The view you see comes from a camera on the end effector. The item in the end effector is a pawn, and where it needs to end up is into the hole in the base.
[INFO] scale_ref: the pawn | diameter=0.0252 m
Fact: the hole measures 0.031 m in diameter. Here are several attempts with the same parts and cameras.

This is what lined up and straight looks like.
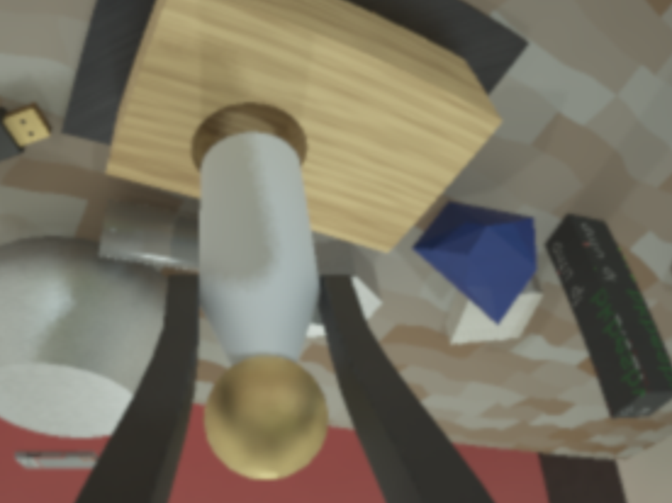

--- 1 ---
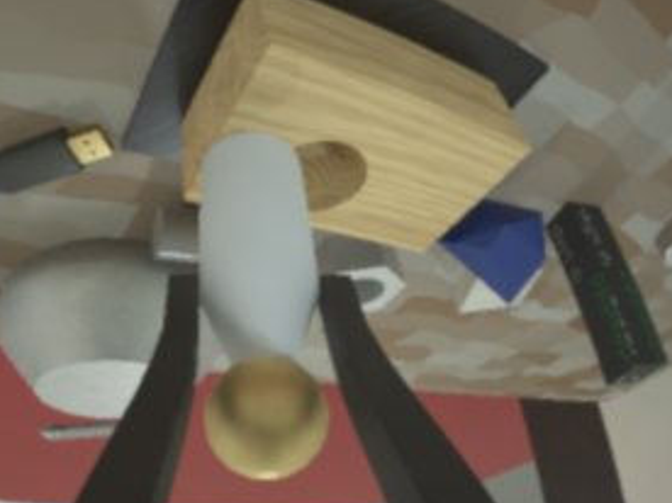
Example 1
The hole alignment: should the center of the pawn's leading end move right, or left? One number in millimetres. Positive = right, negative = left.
17
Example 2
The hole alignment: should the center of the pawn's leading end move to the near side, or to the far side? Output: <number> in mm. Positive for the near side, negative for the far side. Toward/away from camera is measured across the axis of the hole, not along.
-22
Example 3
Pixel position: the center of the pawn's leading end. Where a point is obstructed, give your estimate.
[250, 171]
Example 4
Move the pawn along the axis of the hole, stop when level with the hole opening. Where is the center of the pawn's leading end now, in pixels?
[245, 138]
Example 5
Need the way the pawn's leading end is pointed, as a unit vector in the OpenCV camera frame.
[0.00, -0.80, 0.60]

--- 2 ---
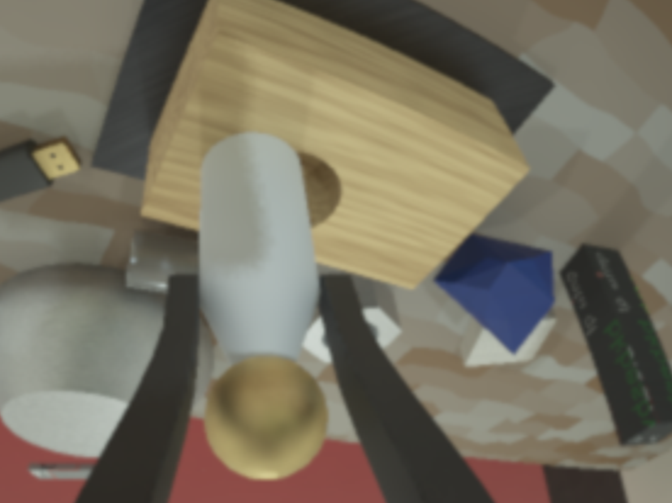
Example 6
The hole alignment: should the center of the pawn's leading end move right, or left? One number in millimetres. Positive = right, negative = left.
8
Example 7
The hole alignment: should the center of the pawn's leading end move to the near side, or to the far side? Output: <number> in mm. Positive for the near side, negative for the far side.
-11
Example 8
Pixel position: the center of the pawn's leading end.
[250, 171]
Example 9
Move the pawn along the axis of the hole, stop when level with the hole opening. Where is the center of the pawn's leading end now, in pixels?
[250, 168]
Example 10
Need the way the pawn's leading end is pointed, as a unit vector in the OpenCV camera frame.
[0.00, -0.80, 0.60]

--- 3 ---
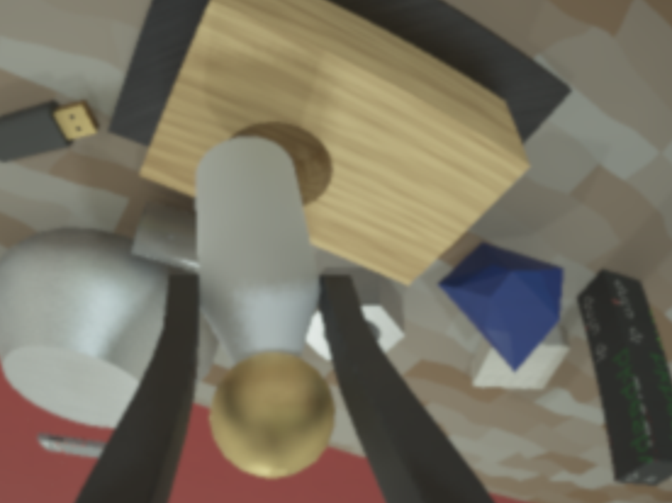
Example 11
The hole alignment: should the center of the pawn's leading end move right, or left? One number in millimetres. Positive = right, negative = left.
8
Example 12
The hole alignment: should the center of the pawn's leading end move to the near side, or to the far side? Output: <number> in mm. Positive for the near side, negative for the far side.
-4
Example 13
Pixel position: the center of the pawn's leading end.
[245, 175]
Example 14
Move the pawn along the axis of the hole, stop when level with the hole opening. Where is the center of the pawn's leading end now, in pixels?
[249, 152]
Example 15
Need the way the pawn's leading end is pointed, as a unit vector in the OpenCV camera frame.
[-0.04, -0.78, 0.63]

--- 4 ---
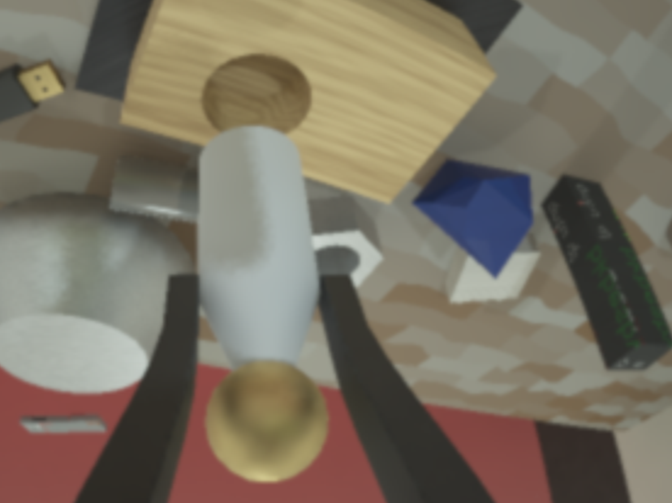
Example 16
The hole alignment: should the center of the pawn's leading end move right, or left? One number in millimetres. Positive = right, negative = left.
3
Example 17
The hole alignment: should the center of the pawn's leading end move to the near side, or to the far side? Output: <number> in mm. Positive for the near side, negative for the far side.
2
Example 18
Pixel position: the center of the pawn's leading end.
[249, 162]
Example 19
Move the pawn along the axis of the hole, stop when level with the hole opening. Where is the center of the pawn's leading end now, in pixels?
[245, 106]
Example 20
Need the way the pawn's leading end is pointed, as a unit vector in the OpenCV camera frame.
[-0.01, -0.84, 0.54]

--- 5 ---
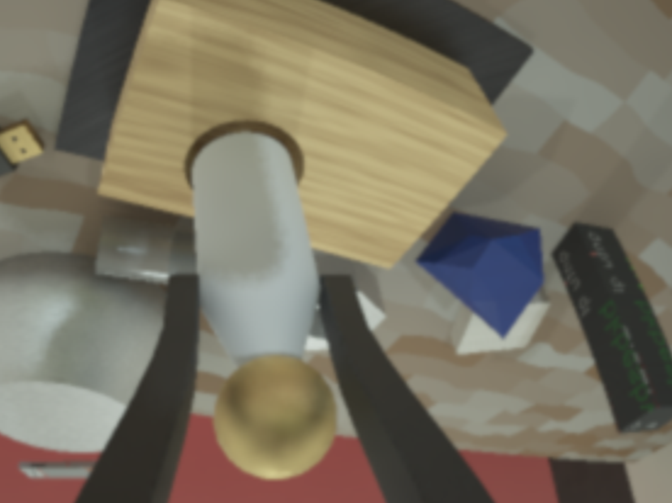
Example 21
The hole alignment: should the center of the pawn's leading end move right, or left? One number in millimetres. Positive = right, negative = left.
1
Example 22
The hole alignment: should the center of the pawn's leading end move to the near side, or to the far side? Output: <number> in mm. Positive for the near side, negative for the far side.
0
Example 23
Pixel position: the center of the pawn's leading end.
[242, 171]
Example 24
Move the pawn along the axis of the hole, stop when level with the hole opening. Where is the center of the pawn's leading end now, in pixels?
[241, 167]
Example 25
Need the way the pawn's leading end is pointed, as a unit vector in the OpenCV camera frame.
[-0.06, -0.80, 0.60]

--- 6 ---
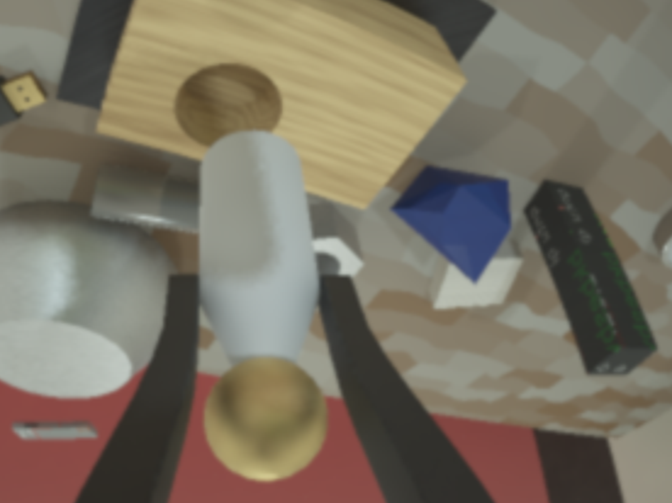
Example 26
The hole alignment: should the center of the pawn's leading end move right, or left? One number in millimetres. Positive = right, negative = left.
-5
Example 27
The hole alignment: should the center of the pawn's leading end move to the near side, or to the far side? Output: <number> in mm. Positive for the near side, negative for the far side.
1
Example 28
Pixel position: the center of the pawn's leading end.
[251, 168]
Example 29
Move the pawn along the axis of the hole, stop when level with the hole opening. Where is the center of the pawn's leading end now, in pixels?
[246, 109]
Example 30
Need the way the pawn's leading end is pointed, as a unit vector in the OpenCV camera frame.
[0.00, -0.81, 0.58]

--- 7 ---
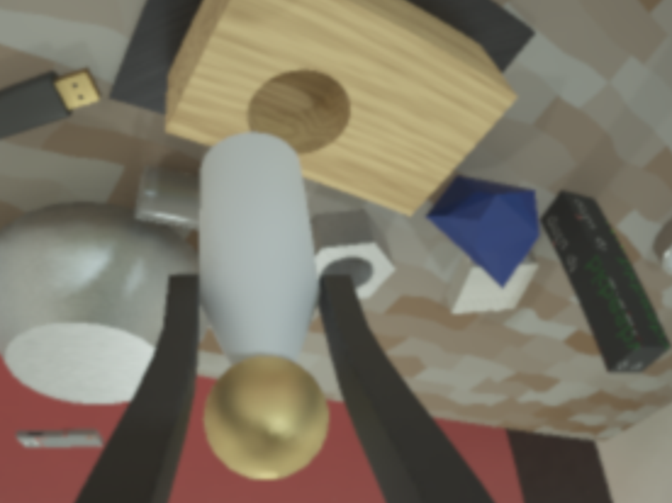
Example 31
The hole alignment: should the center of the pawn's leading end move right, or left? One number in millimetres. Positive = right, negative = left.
16
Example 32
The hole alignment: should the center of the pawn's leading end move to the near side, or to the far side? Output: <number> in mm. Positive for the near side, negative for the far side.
-5
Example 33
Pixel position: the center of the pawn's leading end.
[250, 171]
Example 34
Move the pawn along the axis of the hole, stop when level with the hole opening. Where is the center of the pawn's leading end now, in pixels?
[243, 110]
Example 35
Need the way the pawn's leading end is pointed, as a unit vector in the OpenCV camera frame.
[0.00, -0.80, 0.60]
